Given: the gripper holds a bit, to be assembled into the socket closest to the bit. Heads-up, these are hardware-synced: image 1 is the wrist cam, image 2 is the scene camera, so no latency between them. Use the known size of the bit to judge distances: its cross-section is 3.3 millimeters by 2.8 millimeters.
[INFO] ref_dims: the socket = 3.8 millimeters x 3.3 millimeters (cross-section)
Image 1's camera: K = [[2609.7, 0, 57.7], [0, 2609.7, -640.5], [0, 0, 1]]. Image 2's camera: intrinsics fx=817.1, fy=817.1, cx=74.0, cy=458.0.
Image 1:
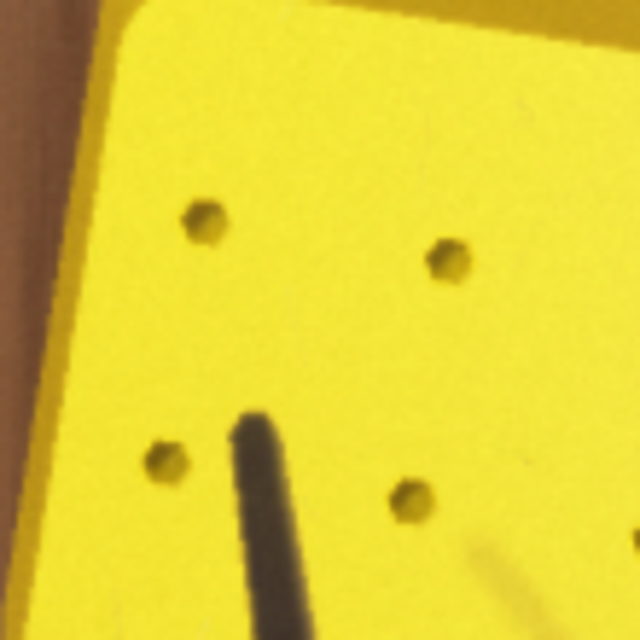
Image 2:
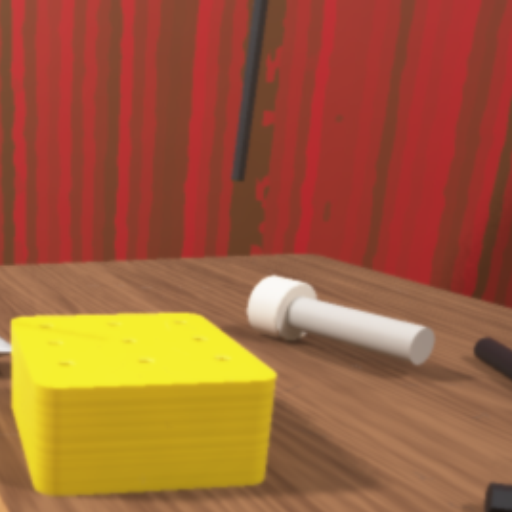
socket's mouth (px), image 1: [203, 223]
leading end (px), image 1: [254, 434]
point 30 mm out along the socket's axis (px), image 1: [242, 365]
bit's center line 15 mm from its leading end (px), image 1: [269, 536]
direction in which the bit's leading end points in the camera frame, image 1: [0.02, 0.04, 1.00]
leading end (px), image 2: [237, 180]
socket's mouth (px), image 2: [222, 358]
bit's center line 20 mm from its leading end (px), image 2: [250, 81]
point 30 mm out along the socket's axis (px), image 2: [233, 229]
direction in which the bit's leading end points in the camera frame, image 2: [-0.06, 0.92, 0.38]
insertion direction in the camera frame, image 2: [-0.01, 0.92, 0.39]
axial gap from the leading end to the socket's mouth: 40.3 mm
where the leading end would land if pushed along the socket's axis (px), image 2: [222, 357]
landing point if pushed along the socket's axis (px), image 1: [200, 229]

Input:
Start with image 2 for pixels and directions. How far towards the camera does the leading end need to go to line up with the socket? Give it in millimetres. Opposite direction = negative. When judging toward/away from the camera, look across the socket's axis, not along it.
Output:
0.5

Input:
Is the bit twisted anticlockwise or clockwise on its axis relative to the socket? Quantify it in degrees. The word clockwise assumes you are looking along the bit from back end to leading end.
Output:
Can't tell exactly from this view: probably between 9.0° clockwise and 23.0° anticlockwise. A closer look or another angle would help.

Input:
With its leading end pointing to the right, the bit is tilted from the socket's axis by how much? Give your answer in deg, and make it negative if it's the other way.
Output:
-2.6
